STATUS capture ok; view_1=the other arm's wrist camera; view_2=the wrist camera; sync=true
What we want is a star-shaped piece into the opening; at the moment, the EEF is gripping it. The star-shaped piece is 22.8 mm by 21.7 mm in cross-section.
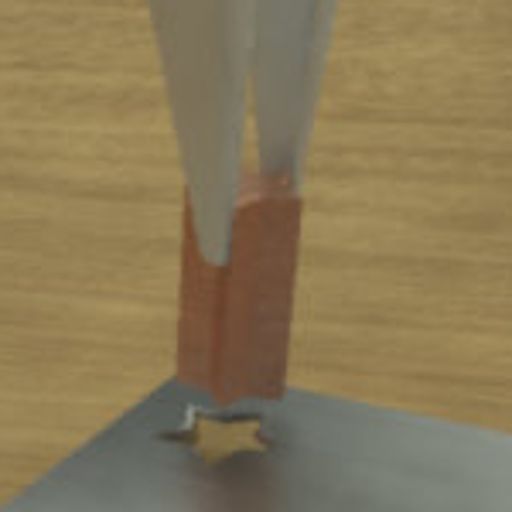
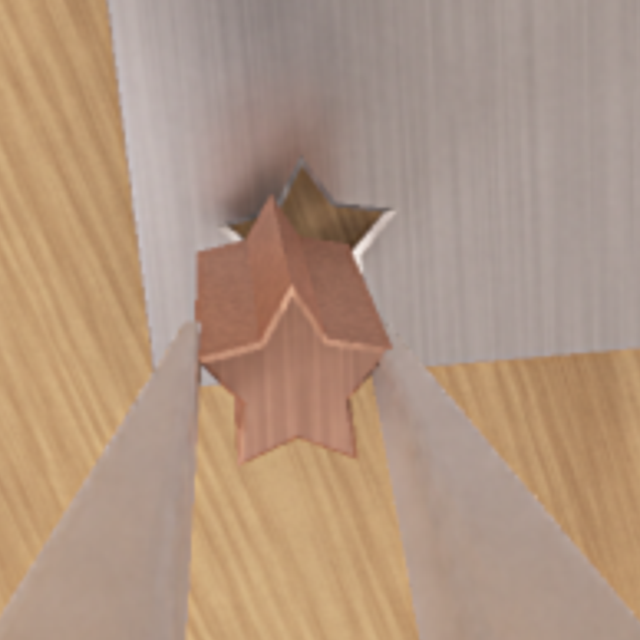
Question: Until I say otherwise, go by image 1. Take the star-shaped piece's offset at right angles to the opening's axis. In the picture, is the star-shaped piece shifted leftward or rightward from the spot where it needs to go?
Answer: It's shifted rightward.

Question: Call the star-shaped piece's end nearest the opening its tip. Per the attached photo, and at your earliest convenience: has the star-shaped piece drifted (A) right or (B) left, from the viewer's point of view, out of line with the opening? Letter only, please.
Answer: A

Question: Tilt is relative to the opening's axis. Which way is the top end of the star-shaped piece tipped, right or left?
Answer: It's tipped right.

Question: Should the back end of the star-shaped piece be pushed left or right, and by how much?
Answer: Left, 4°

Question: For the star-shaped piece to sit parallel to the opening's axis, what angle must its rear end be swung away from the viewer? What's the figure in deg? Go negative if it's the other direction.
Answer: +4

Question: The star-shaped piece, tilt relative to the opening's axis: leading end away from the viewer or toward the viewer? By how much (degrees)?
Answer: 4 degrees away

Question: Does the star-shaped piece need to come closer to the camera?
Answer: Yes.

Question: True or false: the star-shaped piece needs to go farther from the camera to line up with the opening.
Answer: False
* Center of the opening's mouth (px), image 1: [220, 432]
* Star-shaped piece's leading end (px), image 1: [232, 383]
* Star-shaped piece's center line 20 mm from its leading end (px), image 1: [239, 297]
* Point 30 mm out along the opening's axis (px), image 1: [219, 296]
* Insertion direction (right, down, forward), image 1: [0.01, 0.91, 0.42]
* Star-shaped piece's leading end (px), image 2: [273, 271]
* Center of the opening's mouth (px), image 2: [308, 245]
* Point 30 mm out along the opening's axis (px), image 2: [320, 329]
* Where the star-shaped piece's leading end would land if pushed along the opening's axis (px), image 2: [272, 249]
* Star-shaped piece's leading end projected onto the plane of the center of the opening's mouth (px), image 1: [232, 421]
